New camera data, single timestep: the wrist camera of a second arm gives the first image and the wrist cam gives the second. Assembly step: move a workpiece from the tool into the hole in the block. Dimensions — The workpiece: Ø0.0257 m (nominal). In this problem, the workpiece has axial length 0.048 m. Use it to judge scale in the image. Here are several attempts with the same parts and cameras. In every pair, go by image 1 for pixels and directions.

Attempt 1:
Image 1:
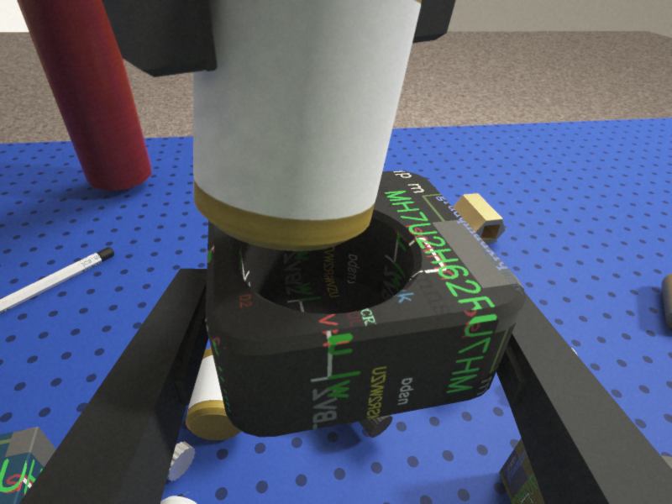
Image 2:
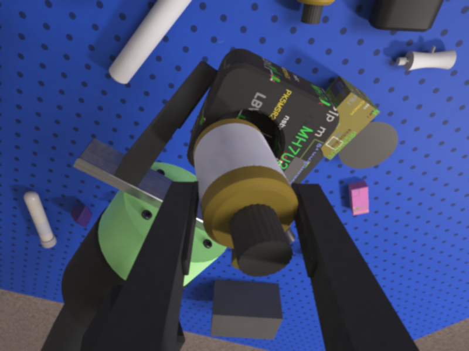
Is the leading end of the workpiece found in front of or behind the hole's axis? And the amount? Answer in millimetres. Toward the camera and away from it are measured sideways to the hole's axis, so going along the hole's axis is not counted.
in front, 1.1 mm
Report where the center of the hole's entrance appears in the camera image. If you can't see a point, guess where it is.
x=326, y=247
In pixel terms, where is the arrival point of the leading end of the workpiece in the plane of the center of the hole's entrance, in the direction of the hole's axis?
x=285, y=252

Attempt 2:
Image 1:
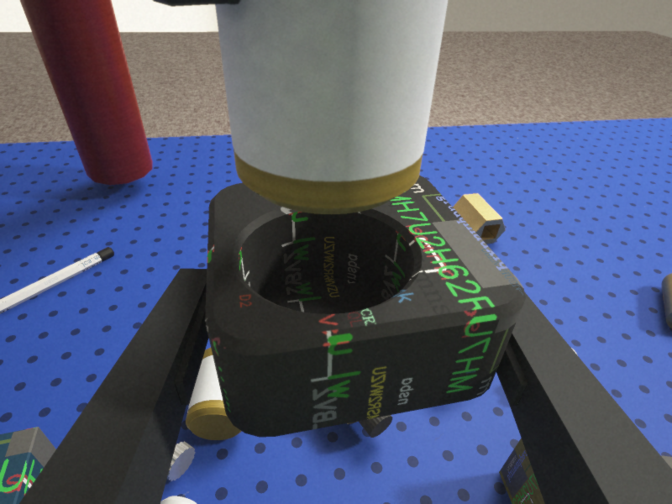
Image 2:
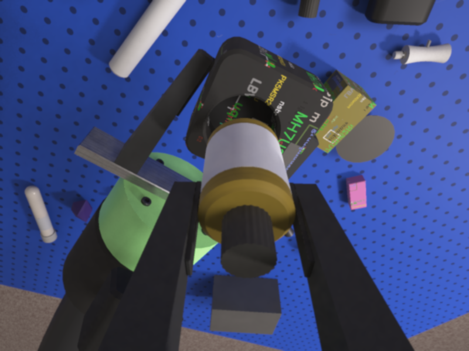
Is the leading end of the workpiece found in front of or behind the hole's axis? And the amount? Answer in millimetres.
0.0 mm
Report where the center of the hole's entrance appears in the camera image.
x=326, y=247
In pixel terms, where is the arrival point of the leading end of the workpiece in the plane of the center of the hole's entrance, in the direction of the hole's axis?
x=326, y=247
